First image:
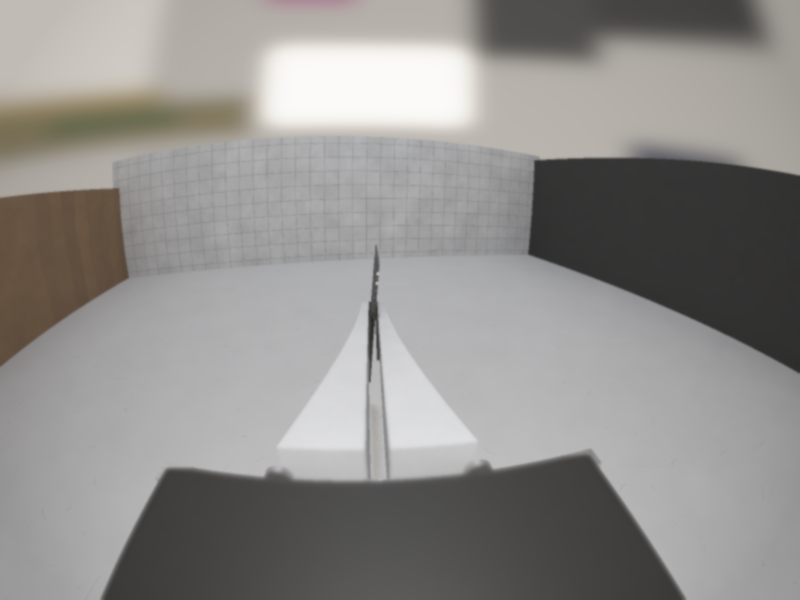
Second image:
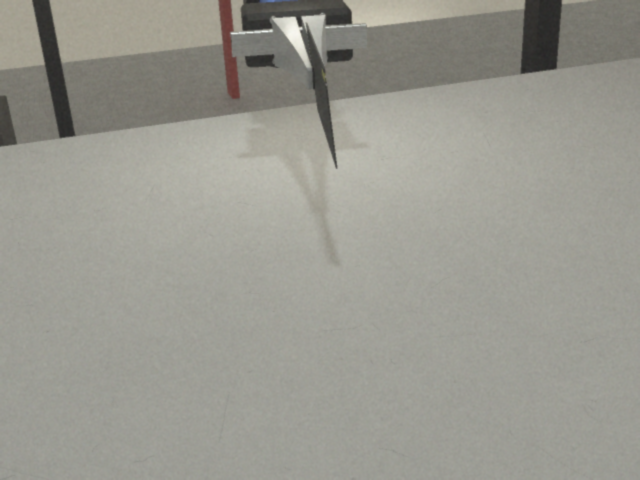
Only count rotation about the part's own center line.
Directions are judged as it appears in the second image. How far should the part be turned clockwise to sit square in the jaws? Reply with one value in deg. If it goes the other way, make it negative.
+5
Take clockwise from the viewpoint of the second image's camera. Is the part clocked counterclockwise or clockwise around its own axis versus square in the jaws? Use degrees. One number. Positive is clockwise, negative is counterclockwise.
-5
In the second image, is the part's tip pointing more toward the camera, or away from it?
Toward
